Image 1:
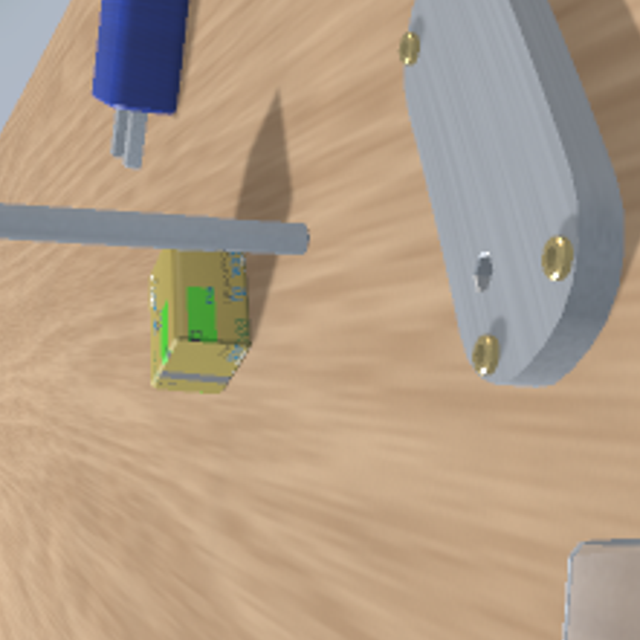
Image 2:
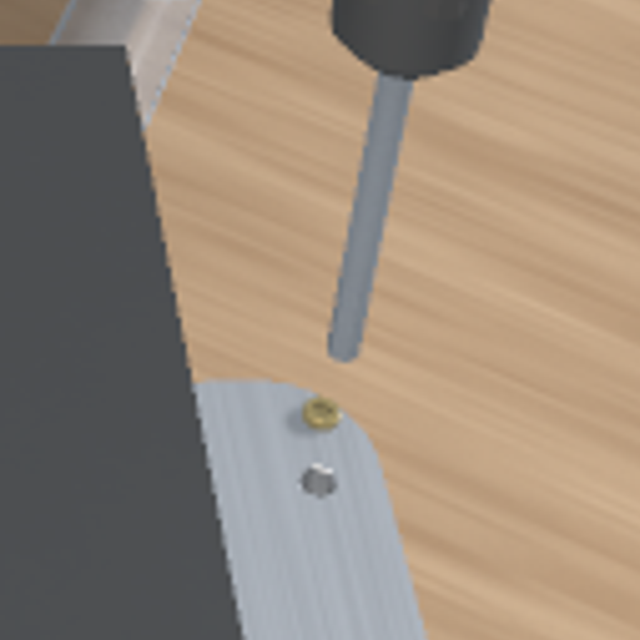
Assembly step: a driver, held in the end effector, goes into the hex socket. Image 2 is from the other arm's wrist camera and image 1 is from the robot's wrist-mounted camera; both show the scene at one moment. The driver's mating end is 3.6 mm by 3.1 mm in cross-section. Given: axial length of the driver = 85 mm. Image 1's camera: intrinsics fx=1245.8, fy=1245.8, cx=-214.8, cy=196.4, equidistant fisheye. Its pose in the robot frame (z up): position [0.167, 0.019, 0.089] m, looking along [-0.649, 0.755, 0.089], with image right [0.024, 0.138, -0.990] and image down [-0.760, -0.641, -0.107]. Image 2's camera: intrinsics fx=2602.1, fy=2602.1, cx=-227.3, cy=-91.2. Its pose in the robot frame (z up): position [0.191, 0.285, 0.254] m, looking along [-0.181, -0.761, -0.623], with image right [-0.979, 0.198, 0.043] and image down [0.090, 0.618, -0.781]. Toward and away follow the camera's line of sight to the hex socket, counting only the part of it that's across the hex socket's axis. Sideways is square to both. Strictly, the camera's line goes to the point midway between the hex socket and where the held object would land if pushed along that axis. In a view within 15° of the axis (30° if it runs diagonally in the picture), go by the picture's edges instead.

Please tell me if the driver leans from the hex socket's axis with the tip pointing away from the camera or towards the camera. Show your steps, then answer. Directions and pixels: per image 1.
If it were straight, the driver would be seen about 71° from end-on
It's seen about 67° from end-on
Its rear end leans 71 - 67 = 4° towards the camera, so its tip points away from the camera
So: away
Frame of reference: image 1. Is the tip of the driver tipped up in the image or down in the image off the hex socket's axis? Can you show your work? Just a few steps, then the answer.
Tip at (304, 239)
30 mm back along its center line: (24, 222)
If it were straight, that would be at (23, 208)
The difference has a component of 13.5 px down in the image
At about 10.0 px/mm, that's 13.5 / 10.0 = 1.4 mm
Its rear end leans asin(1.4 / 30) = 3° that way, so its tip points up in the image
So: up
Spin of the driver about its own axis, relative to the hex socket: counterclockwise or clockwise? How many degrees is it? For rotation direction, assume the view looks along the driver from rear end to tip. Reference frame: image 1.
Unclear from this view: somewhere between 33° clockwise and 4° counterclockwise. I'd look again from closer, or from another side.
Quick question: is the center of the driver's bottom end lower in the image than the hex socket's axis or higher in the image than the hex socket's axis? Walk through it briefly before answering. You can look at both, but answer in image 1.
Tip at (304, 239), hex socket at (483, 272)
Gap along the axis ≈ 22.0 mm
Pushed straight in, it lands at (486, 260)
Its miss has a component of 12.8 px up in the image
Scale that way ≈ 9.28 px/mm
Offset = 12.8 / 9.28 = 1.4 mm
So: higher
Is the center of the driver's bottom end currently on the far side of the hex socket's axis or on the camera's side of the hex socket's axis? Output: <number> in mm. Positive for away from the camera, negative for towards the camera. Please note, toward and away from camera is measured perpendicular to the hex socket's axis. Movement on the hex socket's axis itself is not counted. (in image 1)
-0.6
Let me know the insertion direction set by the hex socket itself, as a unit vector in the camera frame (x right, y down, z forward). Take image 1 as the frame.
[0.99, 0.11, -0.09]
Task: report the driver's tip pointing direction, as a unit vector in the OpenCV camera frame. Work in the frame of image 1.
[1.00, 0.06, -0.02]
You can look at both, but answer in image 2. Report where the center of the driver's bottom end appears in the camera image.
(341, 353)
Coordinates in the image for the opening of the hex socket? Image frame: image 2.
(317, 481)
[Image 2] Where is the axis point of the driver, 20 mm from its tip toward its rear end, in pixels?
(369, 210)
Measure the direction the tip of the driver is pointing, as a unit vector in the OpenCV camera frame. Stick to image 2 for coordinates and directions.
[-0.02, 0.83, 0.56]
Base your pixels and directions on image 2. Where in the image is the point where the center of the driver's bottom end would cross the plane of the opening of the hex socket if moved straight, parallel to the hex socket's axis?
(306, 485)
